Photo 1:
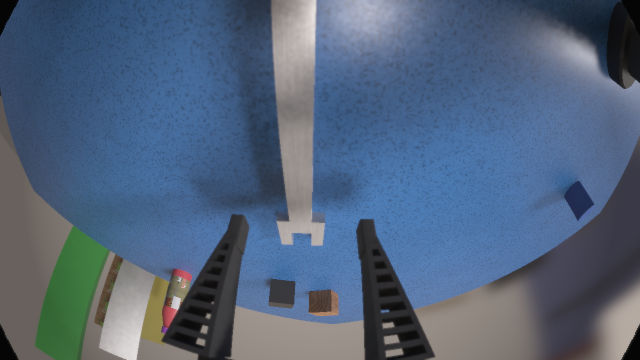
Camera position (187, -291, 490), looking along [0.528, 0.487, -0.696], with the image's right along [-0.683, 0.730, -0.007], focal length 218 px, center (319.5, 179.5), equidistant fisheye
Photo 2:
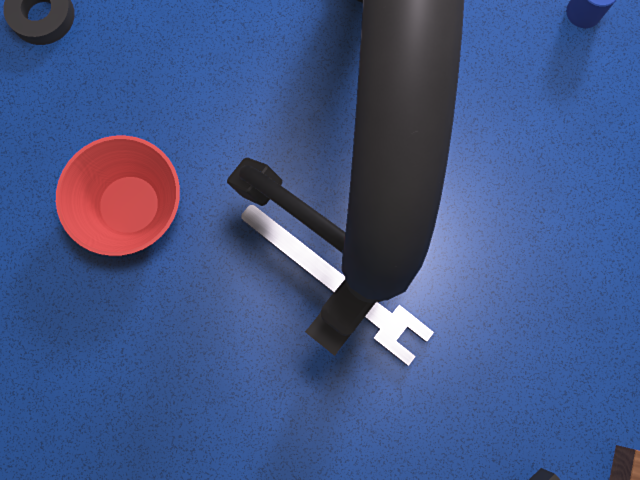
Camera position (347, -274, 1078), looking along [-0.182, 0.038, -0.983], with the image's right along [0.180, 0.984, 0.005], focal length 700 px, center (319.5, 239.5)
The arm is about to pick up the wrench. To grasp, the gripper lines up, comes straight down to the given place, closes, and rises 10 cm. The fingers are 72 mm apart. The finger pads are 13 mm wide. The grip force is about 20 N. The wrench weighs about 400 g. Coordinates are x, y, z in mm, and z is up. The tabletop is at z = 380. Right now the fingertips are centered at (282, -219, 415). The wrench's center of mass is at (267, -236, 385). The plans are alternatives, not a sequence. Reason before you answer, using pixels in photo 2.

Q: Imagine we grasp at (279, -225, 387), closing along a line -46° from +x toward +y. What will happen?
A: Open fingertips: (332, 324) and (374, 265)
Their height above the table: 7 mm
Way in: clear.
The fingers overlap it by 4 mm from their tips.
Width at the pads: 18 mm
Once gripped, the pads press on it head-on.
Weight: about 400 g
Center of mass: (339, 285), 16 mm horizontally from the middle of where it's gripped
The pads can hold that.
Answer: It's held firmly, and lifts cleanly.

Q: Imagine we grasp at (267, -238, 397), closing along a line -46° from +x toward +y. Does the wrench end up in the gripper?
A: Open fingertips: (317, 314) and (360, 254)
Their height above the table: 17 mm
Way in: clear.
Between the pads: nothing. They close 6 mm short of it.
Answer: No.

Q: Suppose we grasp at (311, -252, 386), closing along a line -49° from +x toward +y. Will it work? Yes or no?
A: Open fingertips: (309, 360) and (355, 302)
Their height above the table: 6 mm
Way in: a finger hits the wrench at (361, 306).
Answer: No

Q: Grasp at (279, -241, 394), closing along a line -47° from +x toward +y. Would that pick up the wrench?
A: Open fingertips: (315, 326) and (359, 268)
Their height above the table: 14 mm
Way in: clear.
Between the pads: nothing. They close 3 mm short of it.
Answer: No
